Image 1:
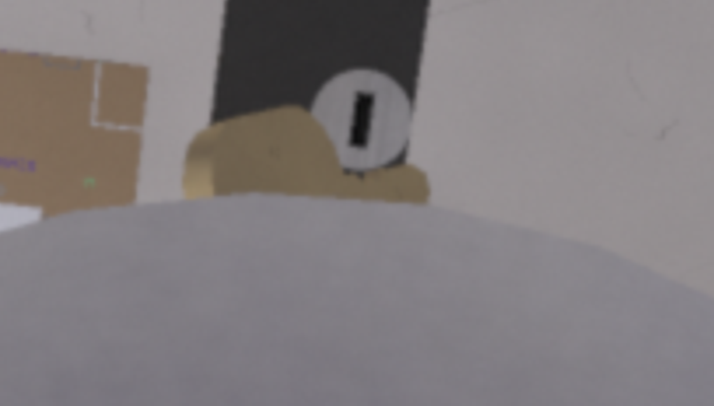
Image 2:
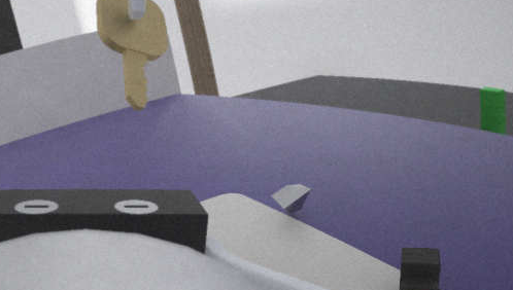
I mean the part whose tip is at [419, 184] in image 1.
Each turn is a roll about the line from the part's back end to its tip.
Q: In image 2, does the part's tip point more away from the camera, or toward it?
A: Toward

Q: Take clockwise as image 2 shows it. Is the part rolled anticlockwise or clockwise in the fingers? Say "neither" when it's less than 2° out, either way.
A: Clockwise
